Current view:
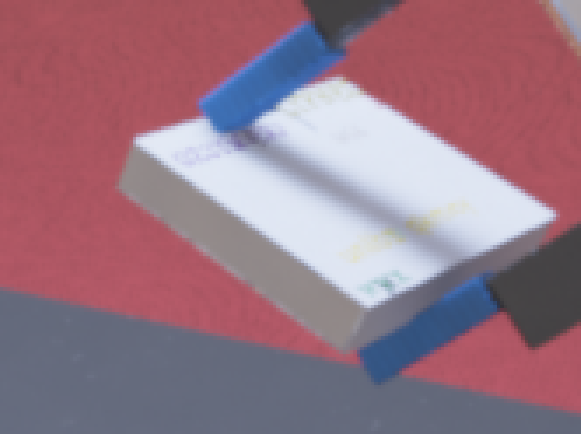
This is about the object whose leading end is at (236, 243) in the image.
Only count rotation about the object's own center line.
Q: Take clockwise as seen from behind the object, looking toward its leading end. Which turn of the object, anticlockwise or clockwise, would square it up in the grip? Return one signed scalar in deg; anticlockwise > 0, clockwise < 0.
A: 26.3
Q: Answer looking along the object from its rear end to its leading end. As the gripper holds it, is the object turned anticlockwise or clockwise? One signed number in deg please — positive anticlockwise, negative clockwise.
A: -26.3
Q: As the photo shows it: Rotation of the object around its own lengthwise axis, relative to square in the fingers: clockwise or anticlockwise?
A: Anticlockwise
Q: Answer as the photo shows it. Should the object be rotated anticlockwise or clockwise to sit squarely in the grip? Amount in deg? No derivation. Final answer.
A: 26.3 degrees clockwise
